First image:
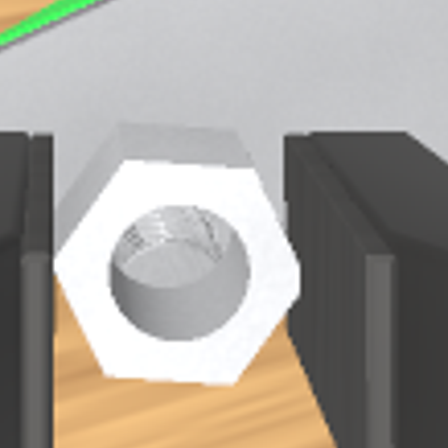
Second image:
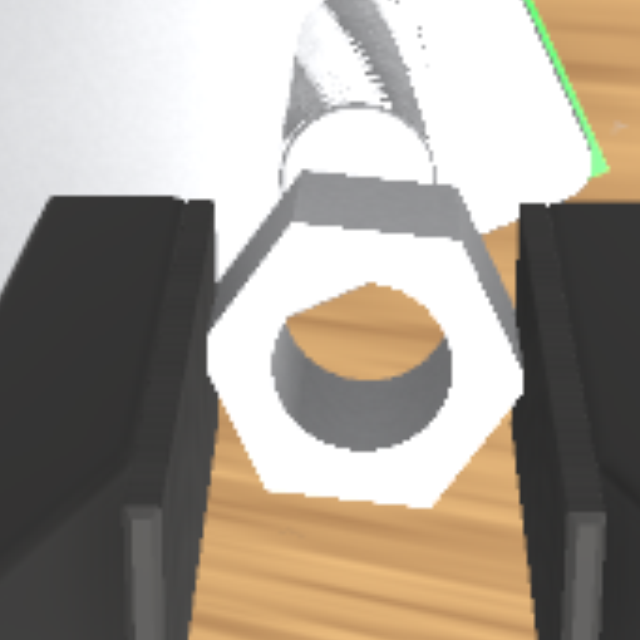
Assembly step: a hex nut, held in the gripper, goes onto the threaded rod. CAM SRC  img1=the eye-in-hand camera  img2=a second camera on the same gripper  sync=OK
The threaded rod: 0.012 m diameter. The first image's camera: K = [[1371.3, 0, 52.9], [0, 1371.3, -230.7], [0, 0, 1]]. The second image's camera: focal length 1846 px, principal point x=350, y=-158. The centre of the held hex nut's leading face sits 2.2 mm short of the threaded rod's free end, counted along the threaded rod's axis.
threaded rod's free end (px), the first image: x=172, y=300
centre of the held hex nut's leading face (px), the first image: x=166, y=224
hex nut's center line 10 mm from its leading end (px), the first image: x=179, y=272
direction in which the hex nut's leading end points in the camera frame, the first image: [-0.02, -0.08, 1.00]
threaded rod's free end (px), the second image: x=358, y=180
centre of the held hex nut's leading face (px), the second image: x=366, y=301
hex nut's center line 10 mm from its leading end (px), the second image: x=362, y=366
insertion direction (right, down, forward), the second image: [0.01, -0.18, 0.98]
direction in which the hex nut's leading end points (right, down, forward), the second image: [0.04, -0.18, 0.98]
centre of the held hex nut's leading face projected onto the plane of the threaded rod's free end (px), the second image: x=366, y=289
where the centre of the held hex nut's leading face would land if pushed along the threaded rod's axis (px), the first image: x=165, y=215
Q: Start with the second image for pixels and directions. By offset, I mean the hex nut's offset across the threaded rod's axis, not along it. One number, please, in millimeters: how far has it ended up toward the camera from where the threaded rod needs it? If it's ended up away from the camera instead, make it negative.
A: -8.3 mm
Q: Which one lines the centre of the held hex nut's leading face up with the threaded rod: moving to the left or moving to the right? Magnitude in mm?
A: 0.8 mm left
